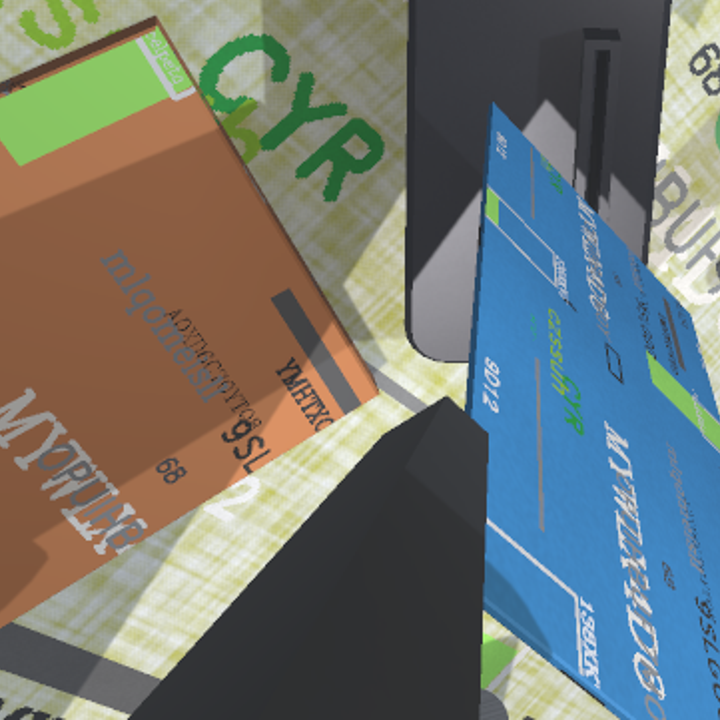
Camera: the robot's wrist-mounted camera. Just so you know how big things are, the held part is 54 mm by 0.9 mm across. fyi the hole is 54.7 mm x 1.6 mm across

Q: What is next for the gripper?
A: Turn the held part 42 degrees clockwise, as seen from its back end. Then push it straight in.

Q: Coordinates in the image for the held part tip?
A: (595, 215)

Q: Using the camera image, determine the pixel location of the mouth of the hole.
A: (591, 200)

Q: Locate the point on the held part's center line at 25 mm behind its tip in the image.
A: (608, 304)

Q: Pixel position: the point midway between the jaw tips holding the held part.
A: (649, 616)

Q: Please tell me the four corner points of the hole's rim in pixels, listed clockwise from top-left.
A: (597, 56), (606, 57), (586, 332), (577, 332)

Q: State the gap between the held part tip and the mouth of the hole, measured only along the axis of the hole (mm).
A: 5.0

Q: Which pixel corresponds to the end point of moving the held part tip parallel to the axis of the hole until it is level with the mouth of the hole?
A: (593, 200)

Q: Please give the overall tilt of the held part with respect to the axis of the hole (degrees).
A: 1
